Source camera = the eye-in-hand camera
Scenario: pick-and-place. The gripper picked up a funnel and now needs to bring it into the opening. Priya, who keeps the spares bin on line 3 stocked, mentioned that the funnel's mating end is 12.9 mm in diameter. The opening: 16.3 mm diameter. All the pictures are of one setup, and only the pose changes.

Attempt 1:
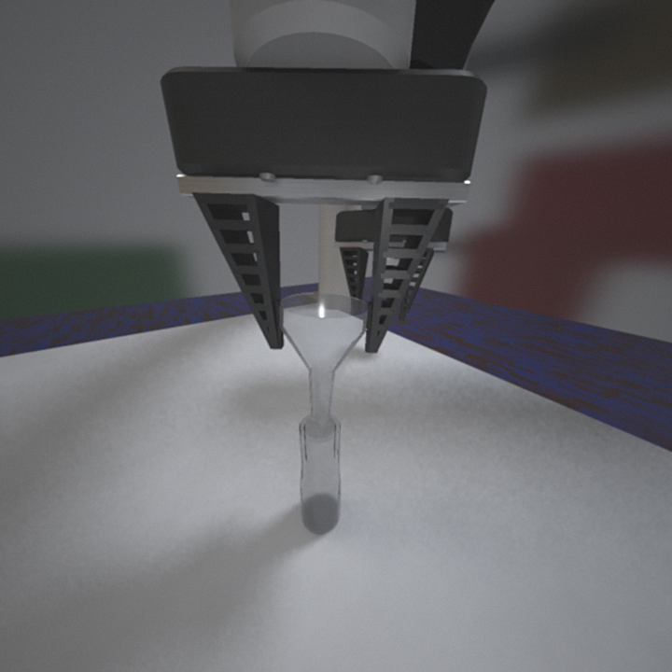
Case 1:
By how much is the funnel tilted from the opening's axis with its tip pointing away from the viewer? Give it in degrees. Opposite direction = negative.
0

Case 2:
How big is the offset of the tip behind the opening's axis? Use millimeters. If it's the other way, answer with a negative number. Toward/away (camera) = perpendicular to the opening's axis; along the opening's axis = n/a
+5.2

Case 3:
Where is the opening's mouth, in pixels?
(319, 426)

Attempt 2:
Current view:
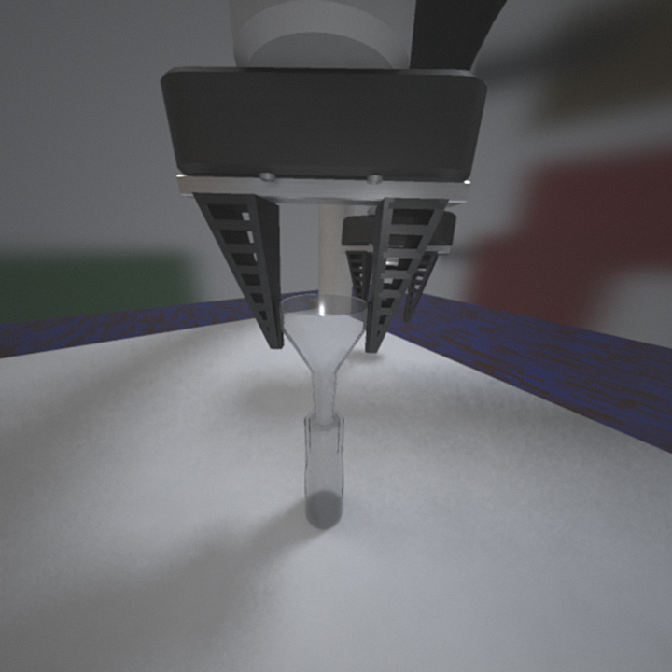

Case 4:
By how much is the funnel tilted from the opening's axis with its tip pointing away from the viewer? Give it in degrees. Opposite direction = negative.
0

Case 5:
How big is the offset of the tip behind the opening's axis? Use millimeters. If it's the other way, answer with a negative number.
0.0

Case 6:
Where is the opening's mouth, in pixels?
(324, 420)

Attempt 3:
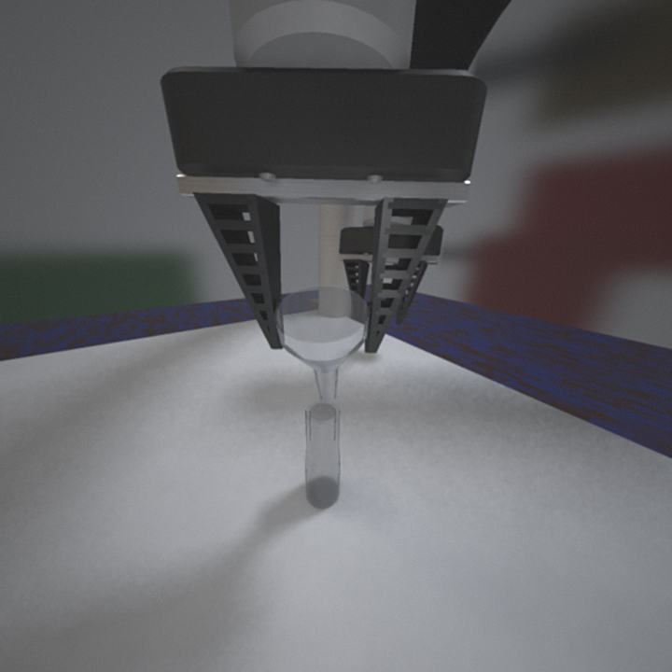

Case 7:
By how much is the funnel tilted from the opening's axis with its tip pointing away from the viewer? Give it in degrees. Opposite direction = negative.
+21

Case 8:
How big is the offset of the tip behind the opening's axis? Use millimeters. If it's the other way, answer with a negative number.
-2.5

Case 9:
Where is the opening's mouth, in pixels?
(322, 411)

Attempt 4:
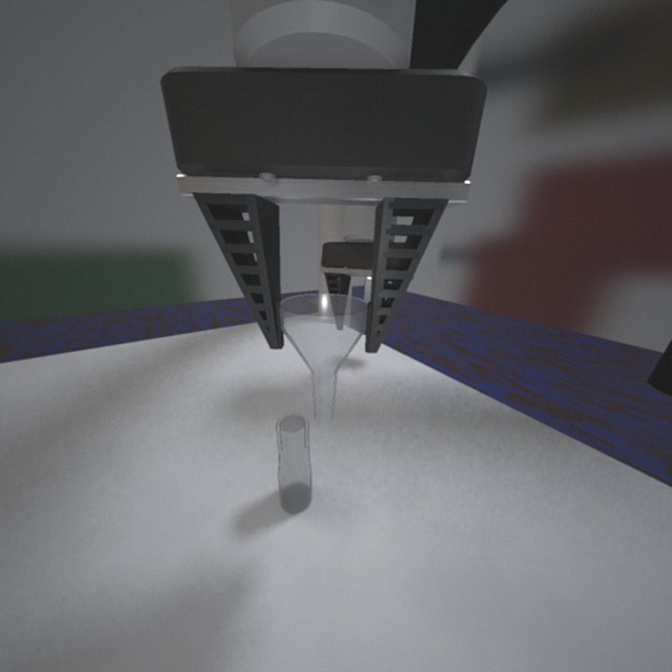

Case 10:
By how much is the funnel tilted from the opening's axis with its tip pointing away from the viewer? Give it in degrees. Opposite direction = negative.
0

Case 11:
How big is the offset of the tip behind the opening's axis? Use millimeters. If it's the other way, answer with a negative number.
-24.5

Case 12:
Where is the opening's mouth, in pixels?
(292, 423)

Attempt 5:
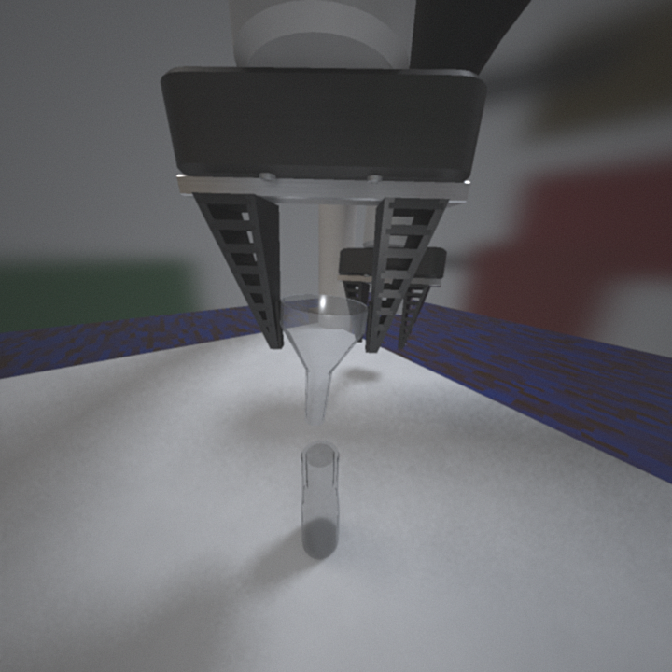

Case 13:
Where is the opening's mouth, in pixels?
(320, 454)

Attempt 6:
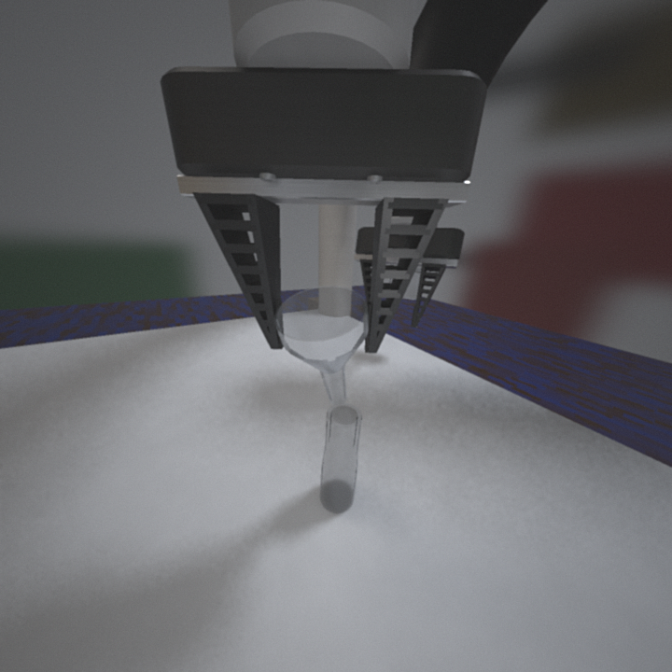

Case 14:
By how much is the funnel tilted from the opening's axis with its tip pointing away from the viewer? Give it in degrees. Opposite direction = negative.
+20

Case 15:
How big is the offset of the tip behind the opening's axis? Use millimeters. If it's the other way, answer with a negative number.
-0.3

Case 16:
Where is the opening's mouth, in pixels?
(344, 414)

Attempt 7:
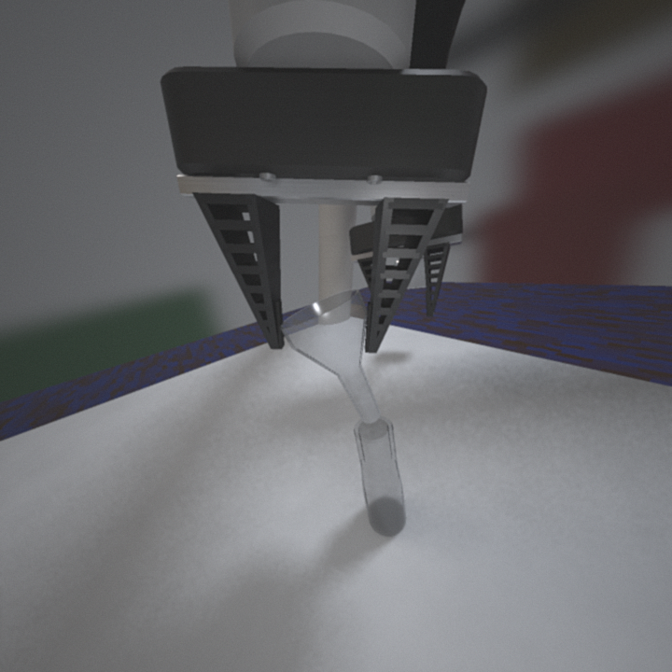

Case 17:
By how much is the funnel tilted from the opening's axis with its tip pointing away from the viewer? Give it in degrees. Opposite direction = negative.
-2

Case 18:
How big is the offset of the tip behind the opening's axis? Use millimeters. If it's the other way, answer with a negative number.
-3.0

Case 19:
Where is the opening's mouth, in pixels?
(373, 428)

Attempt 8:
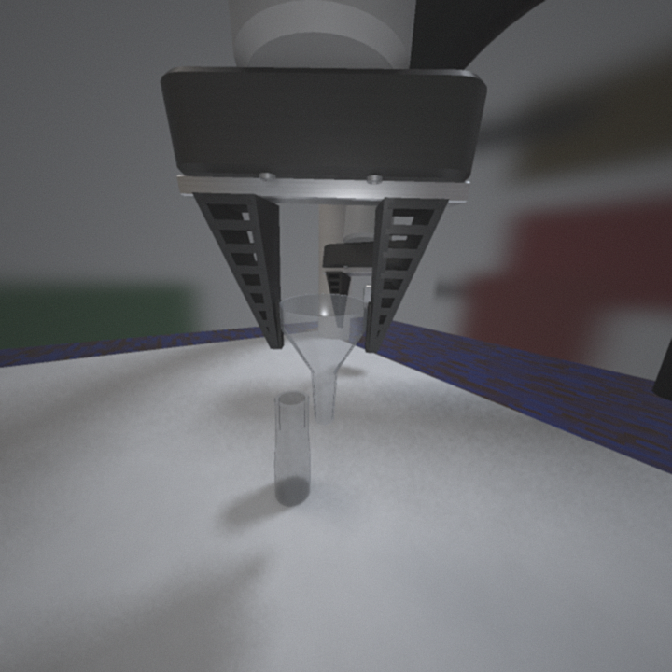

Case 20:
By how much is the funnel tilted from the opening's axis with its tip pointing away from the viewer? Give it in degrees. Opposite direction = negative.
+8

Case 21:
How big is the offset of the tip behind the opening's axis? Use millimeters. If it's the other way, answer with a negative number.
-26.8

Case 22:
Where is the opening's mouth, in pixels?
(292, 398)
